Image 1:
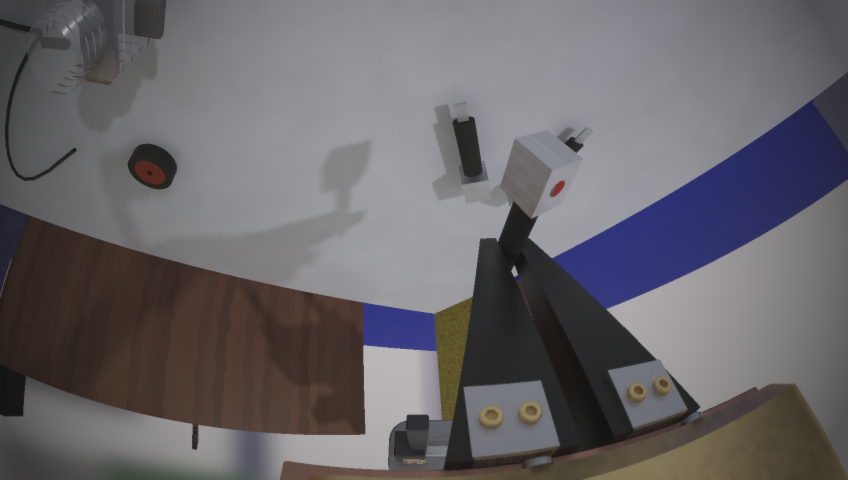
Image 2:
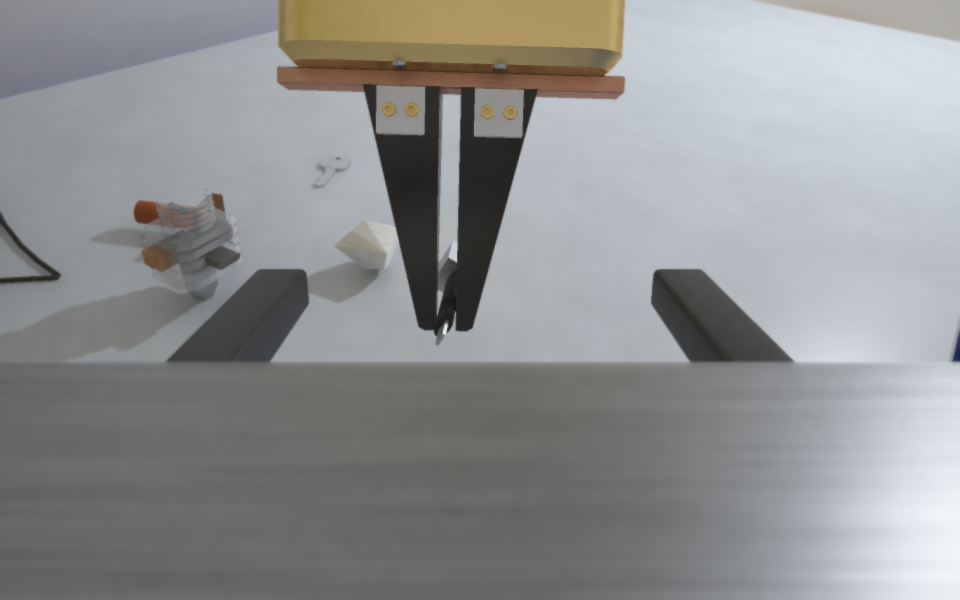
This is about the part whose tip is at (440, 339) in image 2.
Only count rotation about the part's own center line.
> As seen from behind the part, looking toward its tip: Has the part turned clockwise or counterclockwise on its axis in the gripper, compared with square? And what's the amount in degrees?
29.7 degrees counterclockwise
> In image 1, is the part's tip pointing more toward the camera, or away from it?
away
